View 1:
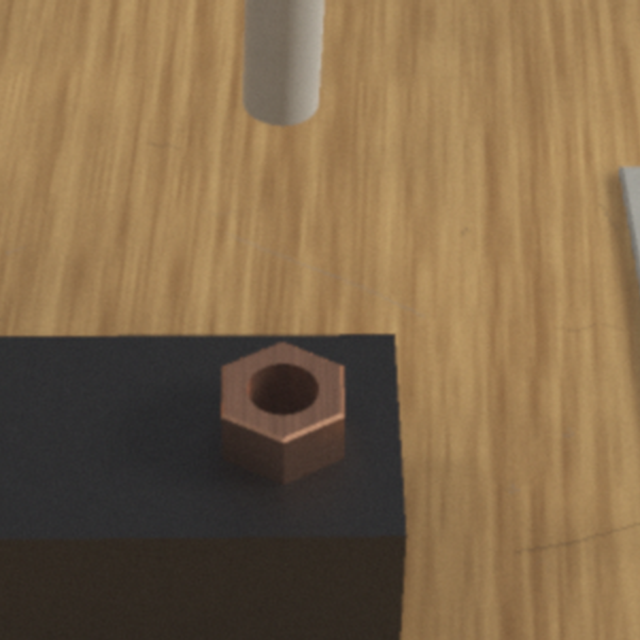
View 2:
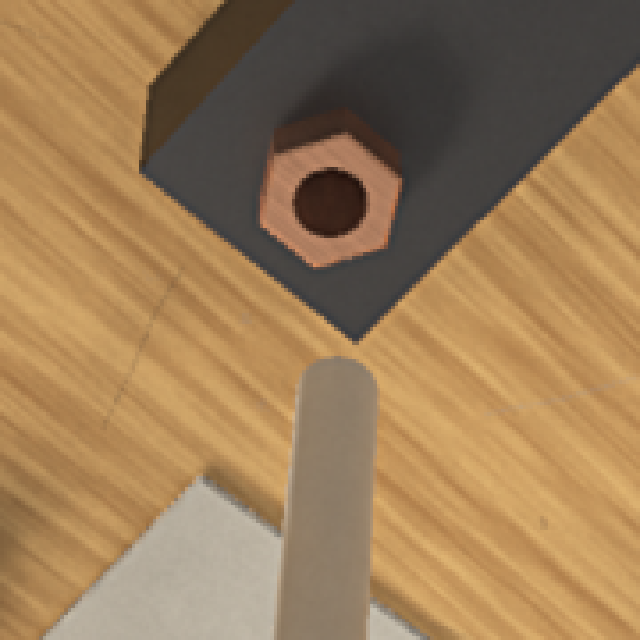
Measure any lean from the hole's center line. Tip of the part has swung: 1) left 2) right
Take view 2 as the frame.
2
